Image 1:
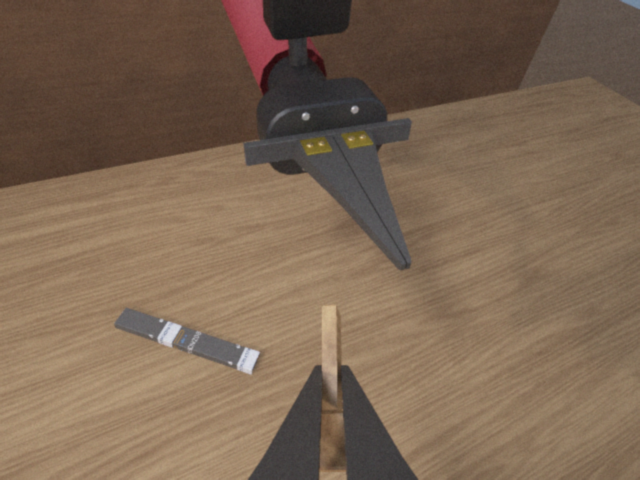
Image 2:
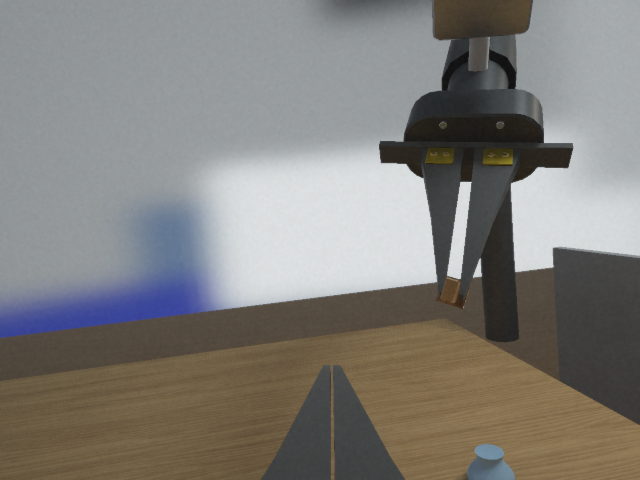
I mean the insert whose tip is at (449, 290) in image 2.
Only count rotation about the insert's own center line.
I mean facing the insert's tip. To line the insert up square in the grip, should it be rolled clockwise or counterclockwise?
Counterclockwise
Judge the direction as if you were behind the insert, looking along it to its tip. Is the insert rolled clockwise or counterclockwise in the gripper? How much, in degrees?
11.1° counterclockwise
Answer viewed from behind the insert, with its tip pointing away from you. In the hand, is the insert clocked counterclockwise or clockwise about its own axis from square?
Counterclockwise
